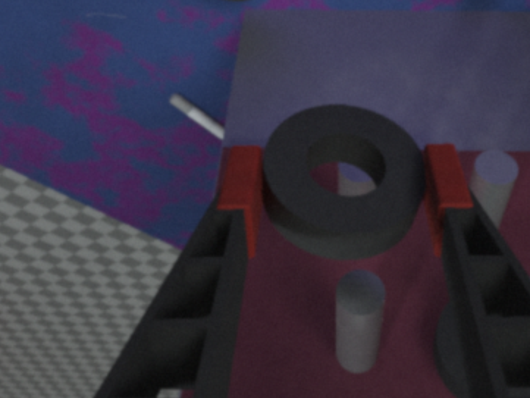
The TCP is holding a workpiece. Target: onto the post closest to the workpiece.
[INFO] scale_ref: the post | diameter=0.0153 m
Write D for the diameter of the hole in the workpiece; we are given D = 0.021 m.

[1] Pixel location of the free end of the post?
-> (360, 292)

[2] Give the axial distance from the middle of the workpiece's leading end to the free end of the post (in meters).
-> 0.042 m

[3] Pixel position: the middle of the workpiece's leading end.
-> (339, 192)

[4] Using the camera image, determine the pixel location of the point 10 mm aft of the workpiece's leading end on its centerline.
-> (344, 168)

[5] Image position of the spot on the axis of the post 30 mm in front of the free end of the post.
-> (363, 243)

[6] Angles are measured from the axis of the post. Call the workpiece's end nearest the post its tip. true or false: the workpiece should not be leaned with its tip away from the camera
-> false

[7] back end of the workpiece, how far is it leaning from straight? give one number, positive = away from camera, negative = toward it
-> +3°

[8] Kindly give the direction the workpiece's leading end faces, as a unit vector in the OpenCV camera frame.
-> [-0.12, 0.69, 0.71]

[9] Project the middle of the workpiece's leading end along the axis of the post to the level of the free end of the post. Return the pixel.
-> (339, 265)

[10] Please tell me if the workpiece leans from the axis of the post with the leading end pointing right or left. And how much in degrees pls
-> left, 8°

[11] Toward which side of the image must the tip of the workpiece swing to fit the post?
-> Right

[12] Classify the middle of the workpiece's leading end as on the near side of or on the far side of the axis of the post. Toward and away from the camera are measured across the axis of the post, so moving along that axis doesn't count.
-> far side

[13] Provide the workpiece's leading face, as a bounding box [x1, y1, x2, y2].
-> [261, 133, 416, 260]

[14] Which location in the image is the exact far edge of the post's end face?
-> (360, 269)

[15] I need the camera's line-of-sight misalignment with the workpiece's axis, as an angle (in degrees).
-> 38°

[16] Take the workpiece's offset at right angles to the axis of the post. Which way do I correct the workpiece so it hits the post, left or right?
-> right

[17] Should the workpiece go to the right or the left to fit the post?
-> It should go to the right.
